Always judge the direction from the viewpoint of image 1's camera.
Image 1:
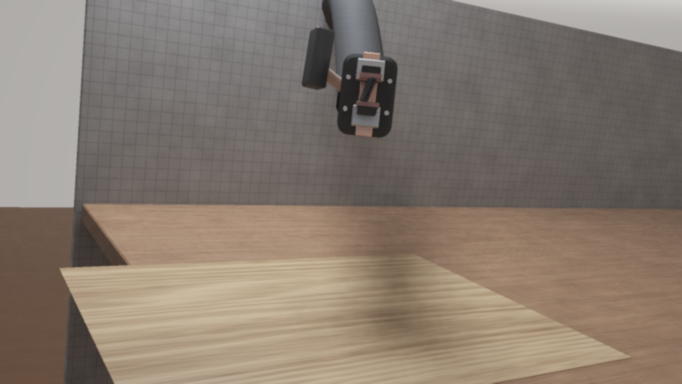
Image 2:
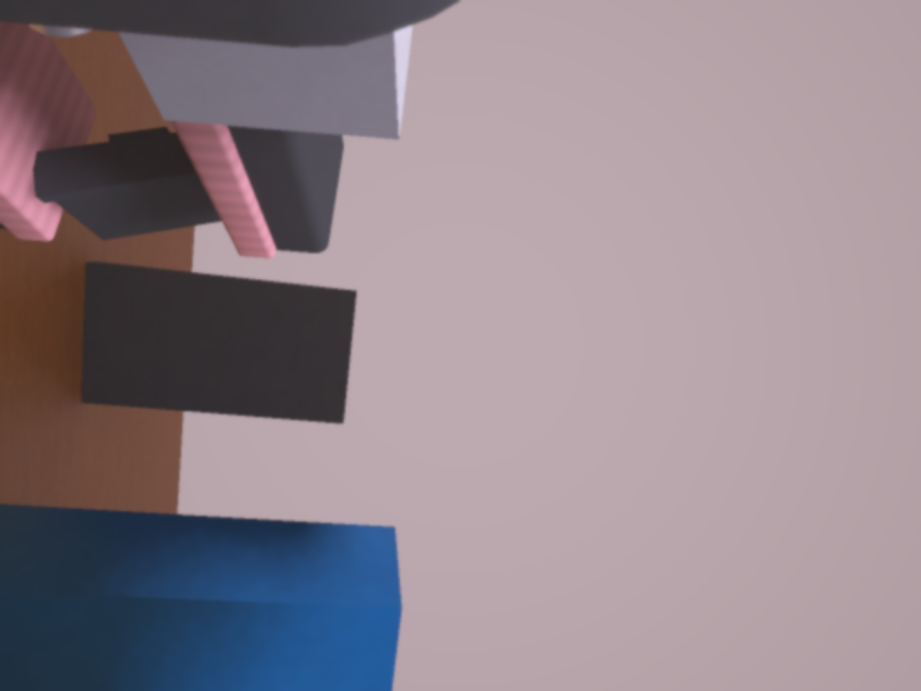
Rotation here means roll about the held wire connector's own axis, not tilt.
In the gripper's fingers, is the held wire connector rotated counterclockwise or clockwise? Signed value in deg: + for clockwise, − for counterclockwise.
+16
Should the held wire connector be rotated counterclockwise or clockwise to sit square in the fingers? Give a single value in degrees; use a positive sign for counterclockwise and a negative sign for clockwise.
+16
